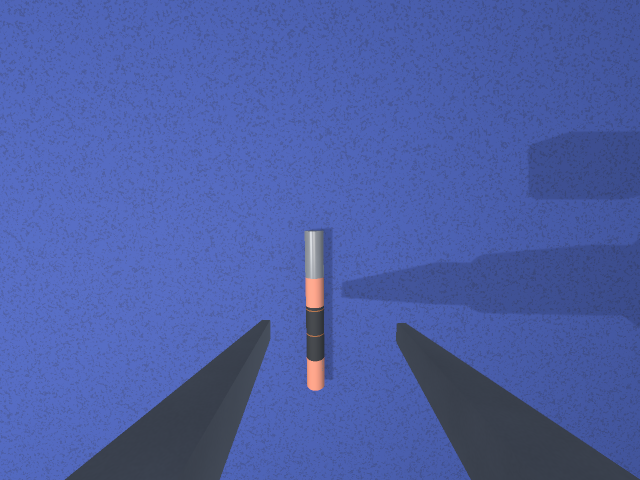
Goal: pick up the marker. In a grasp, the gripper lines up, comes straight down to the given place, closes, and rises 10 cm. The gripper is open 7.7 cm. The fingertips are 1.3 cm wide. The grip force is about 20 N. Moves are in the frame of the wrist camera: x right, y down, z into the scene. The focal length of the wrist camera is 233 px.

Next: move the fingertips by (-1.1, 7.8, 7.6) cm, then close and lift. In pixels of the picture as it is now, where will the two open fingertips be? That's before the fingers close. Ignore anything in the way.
(276, 380) and (358, 382)

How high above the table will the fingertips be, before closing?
0.2 cm

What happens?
It's held firmly, and lifts cleanly.
